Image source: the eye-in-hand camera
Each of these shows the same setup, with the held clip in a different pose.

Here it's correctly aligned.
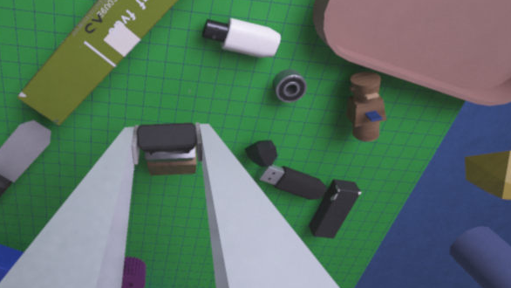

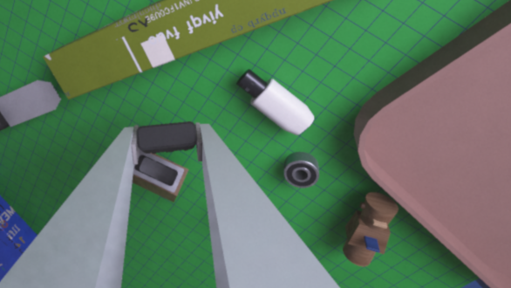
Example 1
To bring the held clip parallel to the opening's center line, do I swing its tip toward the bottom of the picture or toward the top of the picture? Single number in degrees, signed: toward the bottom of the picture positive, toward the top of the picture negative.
0

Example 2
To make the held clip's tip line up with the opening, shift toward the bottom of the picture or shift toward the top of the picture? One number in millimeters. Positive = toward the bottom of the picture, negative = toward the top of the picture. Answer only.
12.7

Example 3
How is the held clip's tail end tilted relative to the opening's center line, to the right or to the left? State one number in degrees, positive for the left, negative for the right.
0

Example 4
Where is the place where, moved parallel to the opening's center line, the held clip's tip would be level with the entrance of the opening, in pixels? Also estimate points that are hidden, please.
(169,145)

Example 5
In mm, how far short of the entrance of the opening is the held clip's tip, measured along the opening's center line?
Unclear from nearly end-on: probably 0 to 15 mm. A look from the side would settle it.

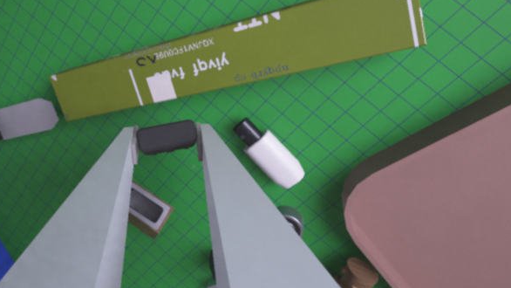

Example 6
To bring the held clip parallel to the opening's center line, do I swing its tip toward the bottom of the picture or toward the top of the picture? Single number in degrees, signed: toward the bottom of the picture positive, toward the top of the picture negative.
5

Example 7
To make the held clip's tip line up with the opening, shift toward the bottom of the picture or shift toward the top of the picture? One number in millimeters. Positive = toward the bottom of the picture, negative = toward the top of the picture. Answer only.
29.4

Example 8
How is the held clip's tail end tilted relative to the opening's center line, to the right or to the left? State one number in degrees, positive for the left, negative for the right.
3

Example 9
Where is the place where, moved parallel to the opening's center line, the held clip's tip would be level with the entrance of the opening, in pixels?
(169,148)

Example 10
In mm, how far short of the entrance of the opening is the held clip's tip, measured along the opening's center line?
Unclear from nearly end-on: probably 2 to 23 mm. A look from the side would settle it.

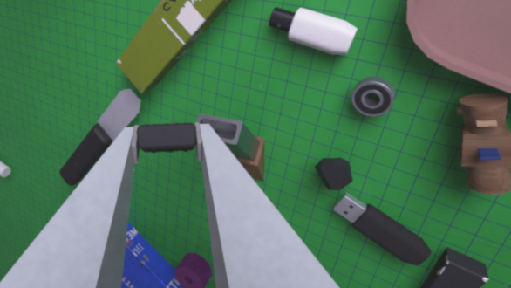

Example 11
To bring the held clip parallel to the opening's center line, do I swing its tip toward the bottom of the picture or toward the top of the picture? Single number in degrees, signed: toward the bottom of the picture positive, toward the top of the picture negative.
12

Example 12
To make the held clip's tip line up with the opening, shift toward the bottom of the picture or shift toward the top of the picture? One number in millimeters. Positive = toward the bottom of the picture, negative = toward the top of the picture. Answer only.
-9.7

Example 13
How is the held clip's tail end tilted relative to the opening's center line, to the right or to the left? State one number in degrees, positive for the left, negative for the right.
-25

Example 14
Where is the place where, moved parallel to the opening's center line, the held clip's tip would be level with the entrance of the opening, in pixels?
(179,151)

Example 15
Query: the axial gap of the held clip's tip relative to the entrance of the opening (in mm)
11.9 mm

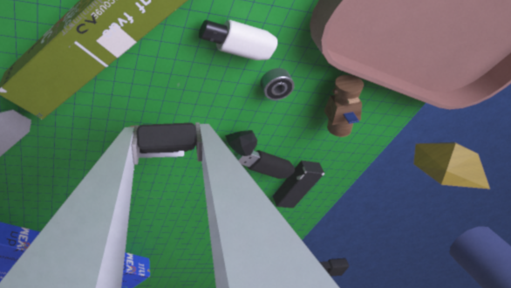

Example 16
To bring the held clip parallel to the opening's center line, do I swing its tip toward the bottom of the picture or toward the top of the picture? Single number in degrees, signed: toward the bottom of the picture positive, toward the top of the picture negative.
-12

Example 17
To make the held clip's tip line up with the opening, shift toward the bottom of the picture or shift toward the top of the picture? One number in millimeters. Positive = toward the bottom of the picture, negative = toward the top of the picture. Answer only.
0.1

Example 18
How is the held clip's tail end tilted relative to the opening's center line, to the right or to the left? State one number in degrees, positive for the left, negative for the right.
8

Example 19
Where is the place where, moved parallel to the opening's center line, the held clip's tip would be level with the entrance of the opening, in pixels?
(168,144)

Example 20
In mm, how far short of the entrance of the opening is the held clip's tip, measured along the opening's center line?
Unclear from nearly end-on: probably 0 to 20 mm. A look from the side would settle it.

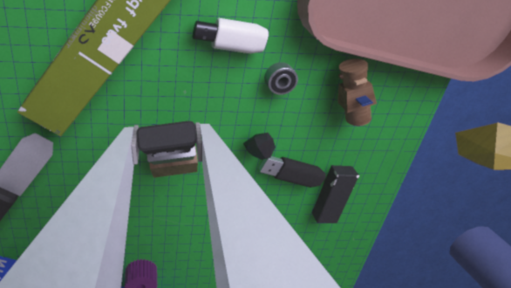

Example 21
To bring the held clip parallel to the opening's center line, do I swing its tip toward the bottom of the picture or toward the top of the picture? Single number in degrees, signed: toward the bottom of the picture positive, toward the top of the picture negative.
0

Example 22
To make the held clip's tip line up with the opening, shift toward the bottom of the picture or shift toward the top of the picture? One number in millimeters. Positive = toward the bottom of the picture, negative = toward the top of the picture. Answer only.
-0.2

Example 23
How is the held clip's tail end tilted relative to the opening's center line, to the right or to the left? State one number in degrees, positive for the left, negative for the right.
0

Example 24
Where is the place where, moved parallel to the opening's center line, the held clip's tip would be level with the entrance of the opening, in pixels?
(170,147)

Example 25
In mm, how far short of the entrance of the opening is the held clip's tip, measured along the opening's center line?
Unclear from nearly end-on: probably 4 to 25 mm. A look from the side would settle it.

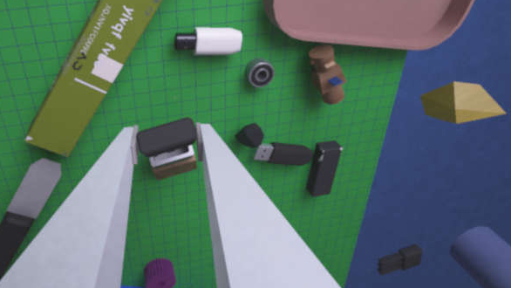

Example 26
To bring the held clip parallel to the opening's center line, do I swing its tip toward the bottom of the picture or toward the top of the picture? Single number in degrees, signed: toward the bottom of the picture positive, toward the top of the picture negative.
0

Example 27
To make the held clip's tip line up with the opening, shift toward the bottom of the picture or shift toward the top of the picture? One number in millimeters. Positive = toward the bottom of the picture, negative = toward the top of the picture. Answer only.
0.2

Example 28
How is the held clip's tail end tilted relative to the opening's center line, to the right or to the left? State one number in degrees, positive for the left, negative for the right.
0

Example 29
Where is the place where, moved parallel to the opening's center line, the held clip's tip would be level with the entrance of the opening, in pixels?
(170,150)

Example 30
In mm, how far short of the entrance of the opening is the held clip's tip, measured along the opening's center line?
Unclear from nearly end-on: probably 23 to 46 mm. A look from the side would settle it.

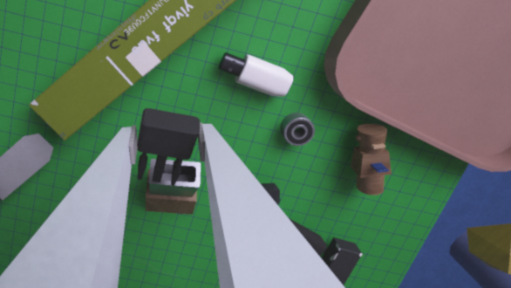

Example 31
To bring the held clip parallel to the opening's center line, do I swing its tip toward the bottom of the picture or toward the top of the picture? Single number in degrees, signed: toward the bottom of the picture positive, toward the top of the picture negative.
-21

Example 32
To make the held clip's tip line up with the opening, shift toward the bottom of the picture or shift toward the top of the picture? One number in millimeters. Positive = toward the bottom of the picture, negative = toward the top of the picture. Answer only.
-3.7

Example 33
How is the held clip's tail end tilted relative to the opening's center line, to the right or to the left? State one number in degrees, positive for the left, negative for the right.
-7

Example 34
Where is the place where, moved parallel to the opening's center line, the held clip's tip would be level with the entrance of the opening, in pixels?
(156,179)

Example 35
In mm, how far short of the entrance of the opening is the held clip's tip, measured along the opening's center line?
Unclear from nearly end-on: probably 3 to 24 mm. A look from the side would settle it.
